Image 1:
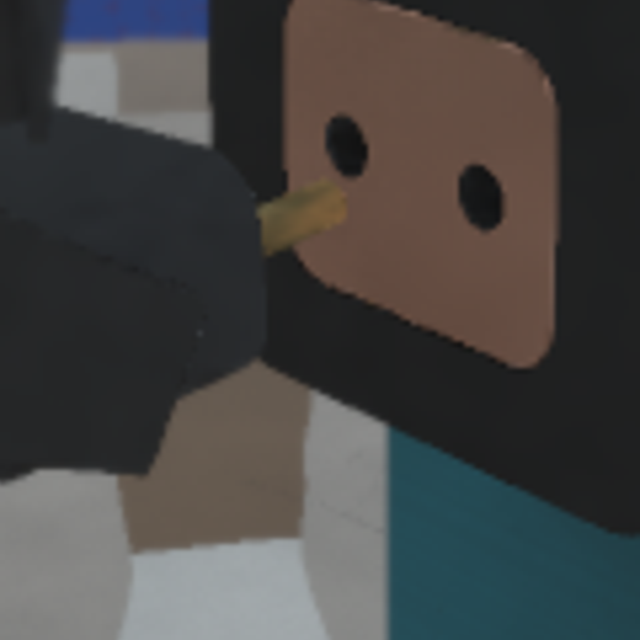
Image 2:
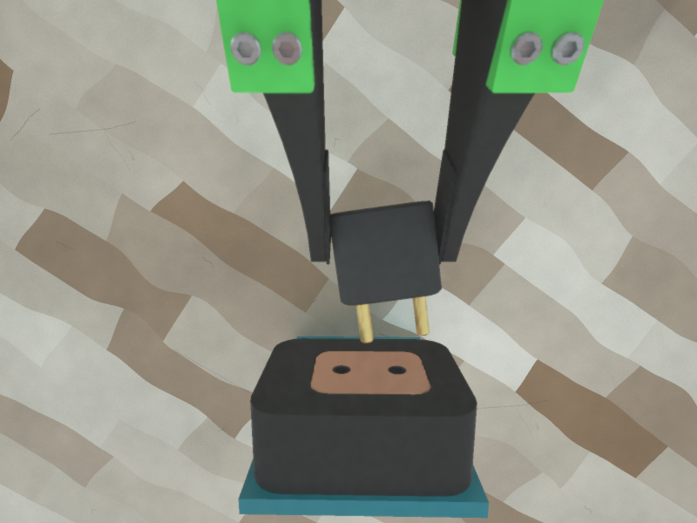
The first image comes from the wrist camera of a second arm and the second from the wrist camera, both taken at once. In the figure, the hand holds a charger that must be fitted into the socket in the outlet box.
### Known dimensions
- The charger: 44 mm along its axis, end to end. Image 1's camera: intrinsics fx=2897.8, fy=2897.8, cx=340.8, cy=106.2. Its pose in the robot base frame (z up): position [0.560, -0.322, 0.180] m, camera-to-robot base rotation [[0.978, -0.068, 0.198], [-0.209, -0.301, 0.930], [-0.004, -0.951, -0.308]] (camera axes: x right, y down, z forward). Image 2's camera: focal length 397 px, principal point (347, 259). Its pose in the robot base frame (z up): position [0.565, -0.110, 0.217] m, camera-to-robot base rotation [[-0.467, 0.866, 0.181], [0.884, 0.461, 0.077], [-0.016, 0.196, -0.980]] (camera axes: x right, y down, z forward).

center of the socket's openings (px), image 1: (411, 171)
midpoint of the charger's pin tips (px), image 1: (257, 179)
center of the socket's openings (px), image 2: (369, 369)
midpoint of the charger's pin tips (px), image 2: (395, 337)
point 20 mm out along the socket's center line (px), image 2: (370, 313)
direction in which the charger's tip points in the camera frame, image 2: [0.14, 0.98, 0.14]
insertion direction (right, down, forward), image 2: [0.00, 0.98, 0.20]
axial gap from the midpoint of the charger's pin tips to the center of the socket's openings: 11.5 mm
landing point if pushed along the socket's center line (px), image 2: (394, 369)
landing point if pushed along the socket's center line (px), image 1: (352, 153)
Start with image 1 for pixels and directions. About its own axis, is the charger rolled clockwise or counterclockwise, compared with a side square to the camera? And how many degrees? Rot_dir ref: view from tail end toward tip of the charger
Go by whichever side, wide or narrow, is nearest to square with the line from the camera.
28° clockwise
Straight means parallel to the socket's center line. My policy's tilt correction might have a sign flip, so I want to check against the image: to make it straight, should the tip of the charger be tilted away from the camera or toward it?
The tip should be tilted toward the camera.
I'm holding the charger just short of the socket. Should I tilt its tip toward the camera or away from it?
Toward the camera.
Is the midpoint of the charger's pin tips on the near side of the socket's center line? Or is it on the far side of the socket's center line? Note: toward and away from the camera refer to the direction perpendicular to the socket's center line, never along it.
far side
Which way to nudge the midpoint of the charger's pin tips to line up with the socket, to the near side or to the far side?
near side
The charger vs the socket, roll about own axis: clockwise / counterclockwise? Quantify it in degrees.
1° counterclockwise
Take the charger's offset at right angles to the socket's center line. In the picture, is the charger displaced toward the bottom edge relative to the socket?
No
